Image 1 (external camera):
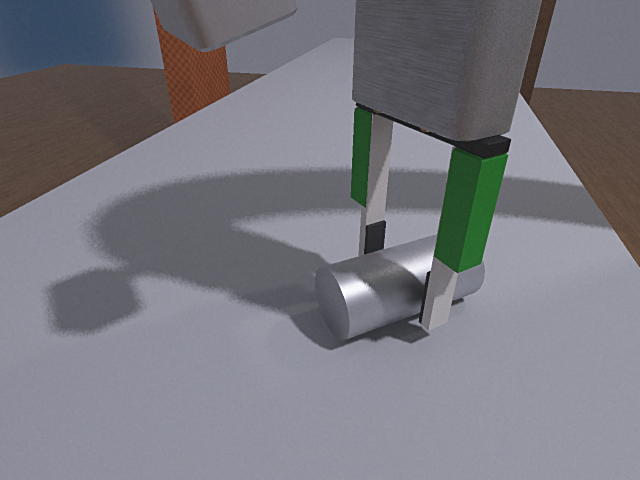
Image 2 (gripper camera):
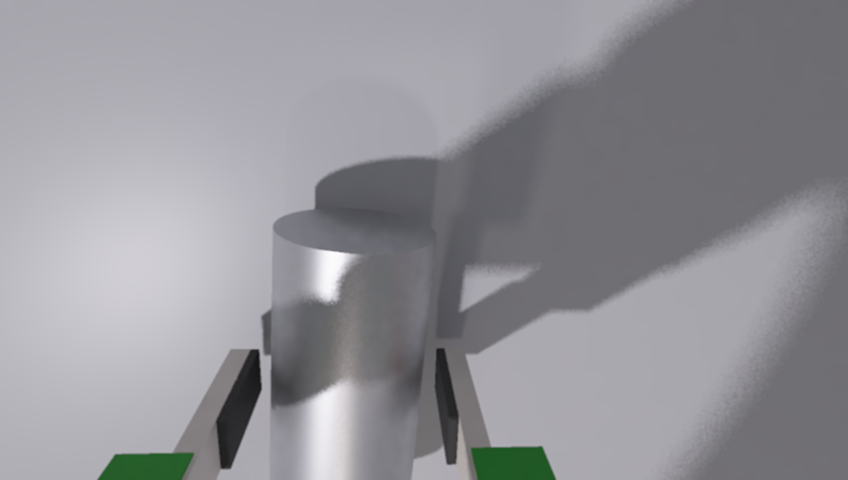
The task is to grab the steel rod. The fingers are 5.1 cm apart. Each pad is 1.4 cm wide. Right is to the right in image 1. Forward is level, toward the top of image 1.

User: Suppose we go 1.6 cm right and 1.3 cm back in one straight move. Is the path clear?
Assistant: No
